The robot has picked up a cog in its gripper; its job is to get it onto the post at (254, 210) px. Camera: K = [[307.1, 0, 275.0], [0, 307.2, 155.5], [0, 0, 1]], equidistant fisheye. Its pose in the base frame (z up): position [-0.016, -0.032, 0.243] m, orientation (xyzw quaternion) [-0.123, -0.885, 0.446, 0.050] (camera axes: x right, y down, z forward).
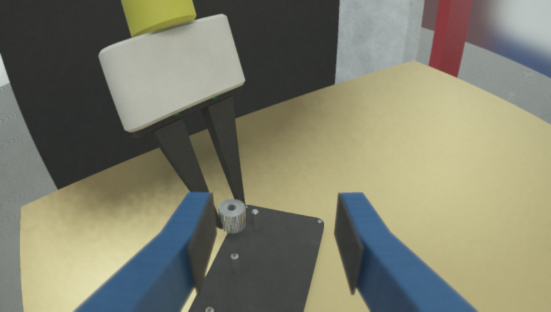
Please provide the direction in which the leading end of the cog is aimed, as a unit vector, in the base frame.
[0.07, 0.04, -1.00]

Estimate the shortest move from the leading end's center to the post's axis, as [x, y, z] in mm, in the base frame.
[-22.7, -12.0, 0.0]

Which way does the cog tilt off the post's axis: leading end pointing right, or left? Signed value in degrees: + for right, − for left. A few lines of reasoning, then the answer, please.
Leading end at (233, 224)
20 mm back along its center line: (231, 207)
If it were straight, that would be at (230, 208)
The difference has a component of 1.5 px right
At about 1.17 px/mm, that's 1.5 / 1.17 = 1.3 mm
Its top leans asin(1.3 / 20) = 4° that way, so its leading end points left
Answer: -4

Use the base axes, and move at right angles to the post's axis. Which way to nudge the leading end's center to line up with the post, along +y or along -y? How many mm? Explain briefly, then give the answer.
Move right ≈ 21.5 mm, along [-1.00, 0.09, 0.00]
Move farther from the camera ≈ 14.0 mm, along [-0.09, -1.00, 0.00]
y: 21.5 × 0.09 + 14.0 × -1.0 = -12.1 mm
Answer: -y, 12.1 mm

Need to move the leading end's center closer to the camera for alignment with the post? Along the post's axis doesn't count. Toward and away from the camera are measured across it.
No

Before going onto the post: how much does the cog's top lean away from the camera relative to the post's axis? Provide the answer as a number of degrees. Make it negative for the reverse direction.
2

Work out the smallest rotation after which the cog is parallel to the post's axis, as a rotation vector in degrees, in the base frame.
[-2, 4, 0]
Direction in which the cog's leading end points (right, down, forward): [-0.03, 0.83, 0.55]
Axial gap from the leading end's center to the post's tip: 1.0 mm
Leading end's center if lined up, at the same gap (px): (254, 209)
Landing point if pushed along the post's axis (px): (233, 224)
